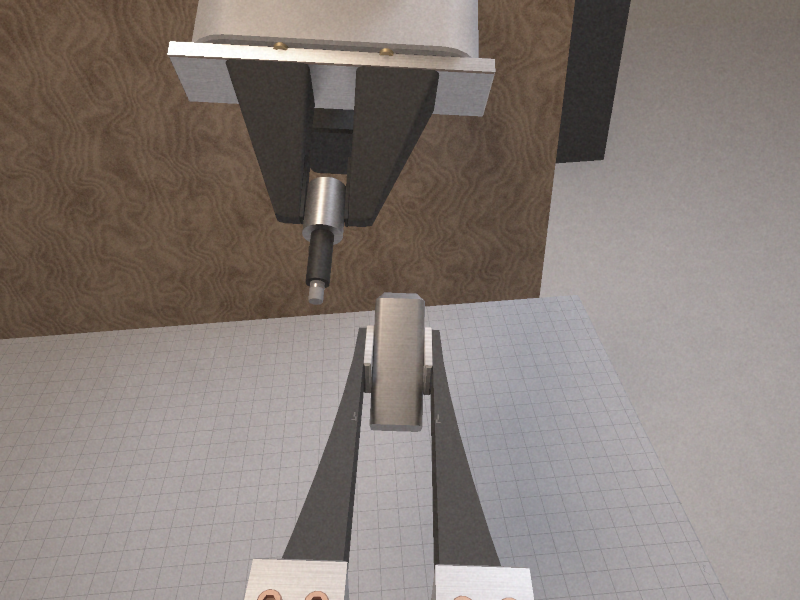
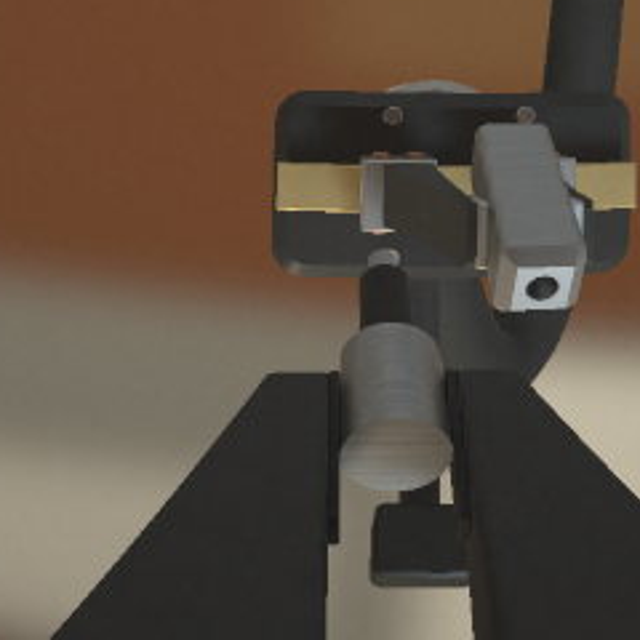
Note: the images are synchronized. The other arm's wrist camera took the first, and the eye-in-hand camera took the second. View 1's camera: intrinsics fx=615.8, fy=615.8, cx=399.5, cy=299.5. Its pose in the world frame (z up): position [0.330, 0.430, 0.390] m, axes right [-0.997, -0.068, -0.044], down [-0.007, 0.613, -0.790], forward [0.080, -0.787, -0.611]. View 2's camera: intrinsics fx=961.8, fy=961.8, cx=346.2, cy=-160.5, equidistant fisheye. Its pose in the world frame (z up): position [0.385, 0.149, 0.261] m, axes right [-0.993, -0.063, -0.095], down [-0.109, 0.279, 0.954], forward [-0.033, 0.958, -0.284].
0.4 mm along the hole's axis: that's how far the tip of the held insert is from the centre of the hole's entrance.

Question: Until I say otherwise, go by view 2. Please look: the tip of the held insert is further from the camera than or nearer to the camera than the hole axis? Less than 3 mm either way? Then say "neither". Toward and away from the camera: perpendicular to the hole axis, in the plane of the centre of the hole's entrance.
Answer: Nearer
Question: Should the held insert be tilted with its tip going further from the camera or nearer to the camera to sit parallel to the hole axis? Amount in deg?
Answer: Nearer, 7°
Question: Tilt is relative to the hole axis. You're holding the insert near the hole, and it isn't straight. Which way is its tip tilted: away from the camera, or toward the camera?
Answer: away
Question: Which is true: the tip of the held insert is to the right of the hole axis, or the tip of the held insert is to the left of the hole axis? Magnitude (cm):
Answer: Left, 2.3 cm
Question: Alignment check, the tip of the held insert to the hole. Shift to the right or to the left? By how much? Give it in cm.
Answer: Right, 2.3 cm
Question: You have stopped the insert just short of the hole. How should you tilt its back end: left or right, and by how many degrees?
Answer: Left, 2°
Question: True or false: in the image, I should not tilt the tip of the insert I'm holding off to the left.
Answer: True
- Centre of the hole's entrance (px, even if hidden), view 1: (400, 298)
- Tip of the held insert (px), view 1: (315, 301)
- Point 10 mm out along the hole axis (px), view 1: (401, 265)
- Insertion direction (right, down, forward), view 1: [-0.03, 0.95, -0.32]
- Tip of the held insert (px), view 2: (382, 260)
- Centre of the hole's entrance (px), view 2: (542, 288)
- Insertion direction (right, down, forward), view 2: [0.00, -0.29, 0.96]
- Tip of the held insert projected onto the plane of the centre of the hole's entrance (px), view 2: (382, 258)
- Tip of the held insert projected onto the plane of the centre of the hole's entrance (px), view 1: (315, 303)
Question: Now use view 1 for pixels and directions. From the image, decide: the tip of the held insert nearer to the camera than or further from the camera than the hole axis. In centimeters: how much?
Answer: Further, 0.9 cm
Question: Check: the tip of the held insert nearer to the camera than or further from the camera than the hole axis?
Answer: Further
